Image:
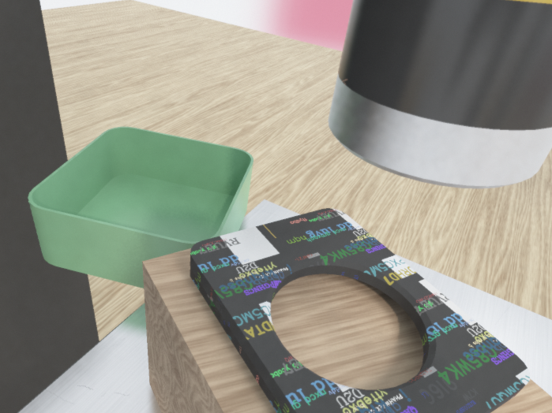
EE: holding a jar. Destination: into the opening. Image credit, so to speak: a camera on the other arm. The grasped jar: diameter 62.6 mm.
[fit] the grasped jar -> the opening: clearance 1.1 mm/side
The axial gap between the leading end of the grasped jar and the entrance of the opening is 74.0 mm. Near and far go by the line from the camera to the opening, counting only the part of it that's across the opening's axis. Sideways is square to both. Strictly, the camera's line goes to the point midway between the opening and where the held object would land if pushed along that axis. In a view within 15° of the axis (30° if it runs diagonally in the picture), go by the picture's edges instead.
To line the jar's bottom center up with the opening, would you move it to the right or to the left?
Left
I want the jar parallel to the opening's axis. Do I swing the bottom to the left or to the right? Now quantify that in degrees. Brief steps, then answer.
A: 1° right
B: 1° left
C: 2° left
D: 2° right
Bottom at (425, 140)
30 mm back along its center line: (463, 38)
If it were straight, that would be at (467, 39)
The difference has a component of 4.0 px to the left
At about 3.94 px/mm, that's 4.0 / 3.94 = 1.0 mm
Its top leans asin(1.0 / 30) = 2° that way, so its bottom points to the right
Answer: C
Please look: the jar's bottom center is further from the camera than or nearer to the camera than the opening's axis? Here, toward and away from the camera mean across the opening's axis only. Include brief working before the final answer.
Bottom at (425, 140), opening at (349, 315)
Gap along the axis ≈ 74.0 mm
Pushed straight in, it lands at (360, 299)
Its miss has a component of 18.6 px further from the camera
Scale that way ≈ 1.64 px/mm
Offset = 18.6 / 1.64 = 11.3 mm
Answer: Further
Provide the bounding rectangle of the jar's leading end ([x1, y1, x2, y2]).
[333, 106, 528, 188]
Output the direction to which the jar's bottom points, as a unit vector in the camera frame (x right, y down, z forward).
[-0.06, 0.79, 0.61]
